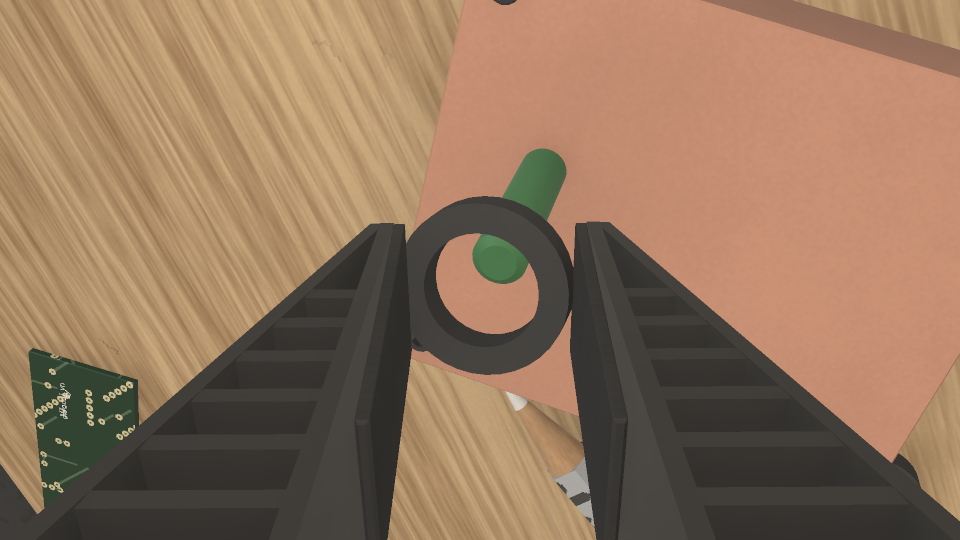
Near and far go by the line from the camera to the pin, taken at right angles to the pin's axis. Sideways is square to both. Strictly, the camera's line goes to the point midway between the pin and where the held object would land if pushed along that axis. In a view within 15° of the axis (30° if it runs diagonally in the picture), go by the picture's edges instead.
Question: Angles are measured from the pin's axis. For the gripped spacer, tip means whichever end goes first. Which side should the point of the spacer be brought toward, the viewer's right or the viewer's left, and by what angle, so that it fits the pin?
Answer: The viewer's left, 5.9°
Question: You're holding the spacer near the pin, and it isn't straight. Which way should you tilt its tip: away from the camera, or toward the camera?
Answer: toward
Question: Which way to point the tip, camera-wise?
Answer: Toward the camera.
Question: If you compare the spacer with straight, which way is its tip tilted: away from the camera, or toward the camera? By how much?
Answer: Away from the camera, 10.6 degrees
